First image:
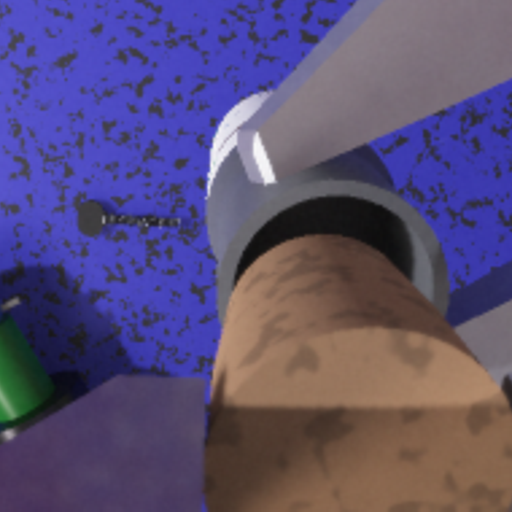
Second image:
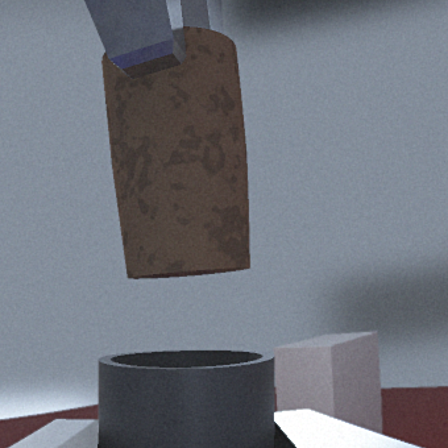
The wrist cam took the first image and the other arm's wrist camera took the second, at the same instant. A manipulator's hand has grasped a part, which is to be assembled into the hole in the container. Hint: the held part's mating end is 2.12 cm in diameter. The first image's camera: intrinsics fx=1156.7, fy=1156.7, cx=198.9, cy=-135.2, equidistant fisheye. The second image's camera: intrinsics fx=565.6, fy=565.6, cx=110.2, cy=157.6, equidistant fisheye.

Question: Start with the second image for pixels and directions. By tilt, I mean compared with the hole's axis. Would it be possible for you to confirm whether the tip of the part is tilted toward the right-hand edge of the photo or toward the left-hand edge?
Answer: It is tilted toward the right-hand edge.
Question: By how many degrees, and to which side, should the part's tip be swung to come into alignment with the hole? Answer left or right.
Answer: 3.1 degrees, left
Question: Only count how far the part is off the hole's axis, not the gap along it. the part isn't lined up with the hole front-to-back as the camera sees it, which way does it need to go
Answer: forward, toward the camera
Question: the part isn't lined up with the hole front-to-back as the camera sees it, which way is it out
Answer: back, away from the camera
